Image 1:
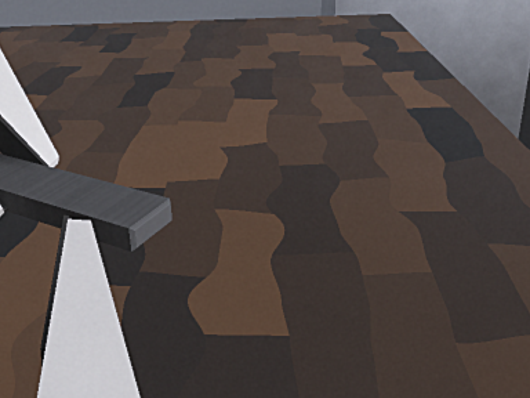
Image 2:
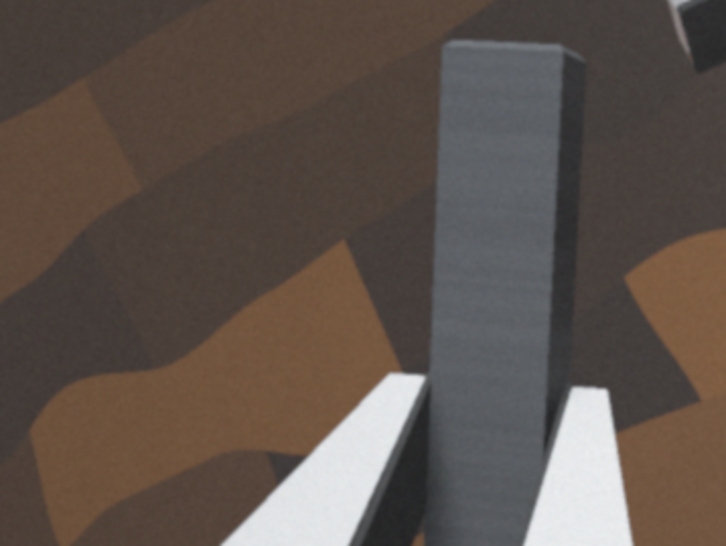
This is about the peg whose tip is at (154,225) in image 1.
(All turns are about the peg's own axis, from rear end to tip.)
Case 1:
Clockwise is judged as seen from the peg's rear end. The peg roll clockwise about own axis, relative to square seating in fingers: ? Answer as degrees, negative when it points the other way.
-13

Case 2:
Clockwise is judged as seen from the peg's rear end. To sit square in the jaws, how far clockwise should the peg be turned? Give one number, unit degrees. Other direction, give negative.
13
